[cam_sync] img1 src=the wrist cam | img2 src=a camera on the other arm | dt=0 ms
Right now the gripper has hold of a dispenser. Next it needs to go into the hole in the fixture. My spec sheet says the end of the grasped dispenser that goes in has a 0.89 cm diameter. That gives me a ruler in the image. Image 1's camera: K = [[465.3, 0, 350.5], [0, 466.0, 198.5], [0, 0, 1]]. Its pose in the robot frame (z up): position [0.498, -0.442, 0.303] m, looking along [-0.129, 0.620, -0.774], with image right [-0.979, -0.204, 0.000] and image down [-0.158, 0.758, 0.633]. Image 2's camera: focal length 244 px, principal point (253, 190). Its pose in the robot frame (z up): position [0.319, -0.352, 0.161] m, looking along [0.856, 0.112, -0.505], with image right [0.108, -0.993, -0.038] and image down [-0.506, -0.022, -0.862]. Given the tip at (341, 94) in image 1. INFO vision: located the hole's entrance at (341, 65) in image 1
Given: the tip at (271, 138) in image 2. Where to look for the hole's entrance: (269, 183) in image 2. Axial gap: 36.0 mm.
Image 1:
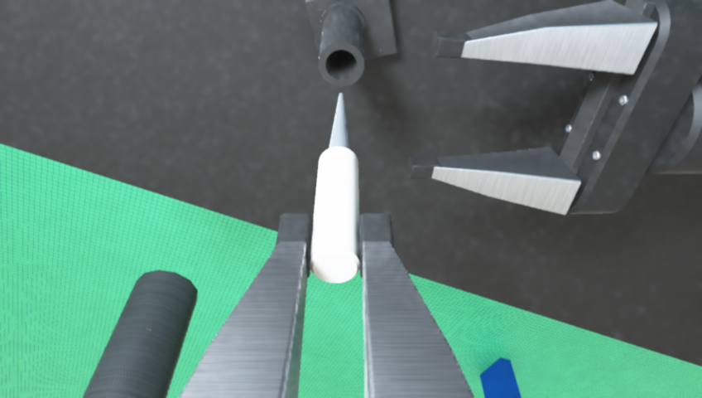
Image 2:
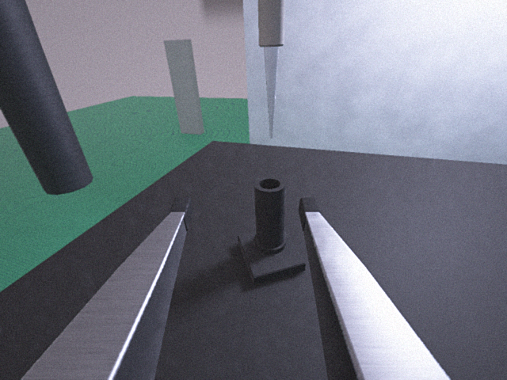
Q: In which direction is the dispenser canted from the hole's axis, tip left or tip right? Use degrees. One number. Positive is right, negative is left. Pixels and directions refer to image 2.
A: -0.1
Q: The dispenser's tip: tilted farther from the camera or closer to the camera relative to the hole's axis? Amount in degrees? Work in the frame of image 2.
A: closer, 0.1°
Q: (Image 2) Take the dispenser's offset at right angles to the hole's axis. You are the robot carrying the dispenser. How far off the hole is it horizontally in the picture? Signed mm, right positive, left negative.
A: +1.3 mm
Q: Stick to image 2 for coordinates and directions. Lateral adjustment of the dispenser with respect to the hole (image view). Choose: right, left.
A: Left
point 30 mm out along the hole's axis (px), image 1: (340, 91)
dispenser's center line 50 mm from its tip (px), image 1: (338, 155)
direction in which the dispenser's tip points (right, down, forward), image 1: [0.00, -0.63, 0.77]
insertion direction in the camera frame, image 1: [0.00, -0.63, 0.77]
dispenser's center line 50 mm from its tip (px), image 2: (271, 55)
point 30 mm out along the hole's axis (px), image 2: (269, 146)
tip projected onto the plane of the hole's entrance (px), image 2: (271, 183)
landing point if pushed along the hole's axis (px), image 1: (342, 62)
